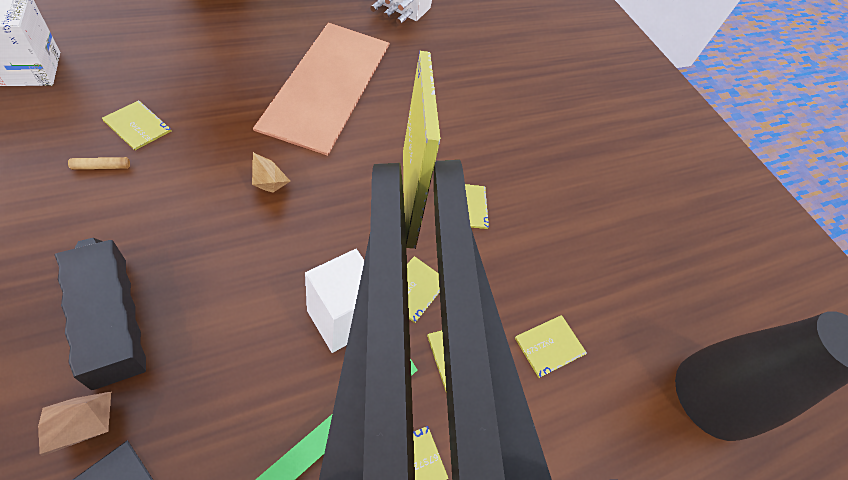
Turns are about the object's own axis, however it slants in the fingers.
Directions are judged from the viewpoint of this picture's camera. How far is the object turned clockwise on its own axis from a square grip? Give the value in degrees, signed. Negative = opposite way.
11.6
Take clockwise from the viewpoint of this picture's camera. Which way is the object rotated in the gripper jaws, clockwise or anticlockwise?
clockwise
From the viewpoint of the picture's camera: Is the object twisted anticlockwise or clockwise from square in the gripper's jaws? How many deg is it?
clockwise, 11.6°
